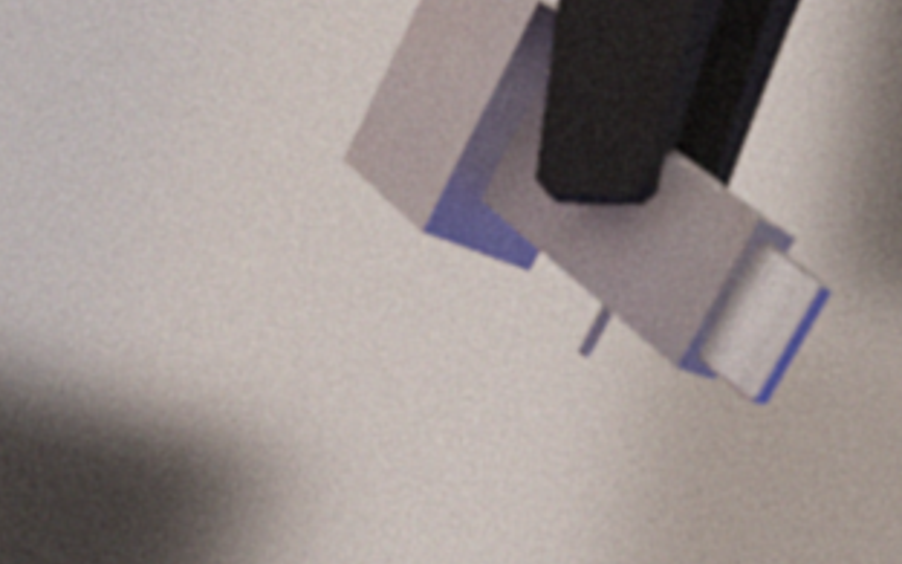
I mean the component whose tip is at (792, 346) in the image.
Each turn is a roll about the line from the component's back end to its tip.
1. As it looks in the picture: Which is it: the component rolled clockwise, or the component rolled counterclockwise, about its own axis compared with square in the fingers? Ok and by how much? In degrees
counterclockwise, 13°
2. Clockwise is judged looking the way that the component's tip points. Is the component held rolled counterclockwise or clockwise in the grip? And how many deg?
clockwise, 13°
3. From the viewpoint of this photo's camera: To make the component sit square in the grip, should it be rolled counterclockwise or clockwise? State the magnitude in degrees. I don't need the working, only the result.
clockwise, 13°
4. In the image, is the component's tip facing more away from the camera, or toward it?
toward
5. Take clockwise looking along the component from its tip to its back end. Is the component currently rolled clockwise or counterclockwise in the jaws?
counterclockwise
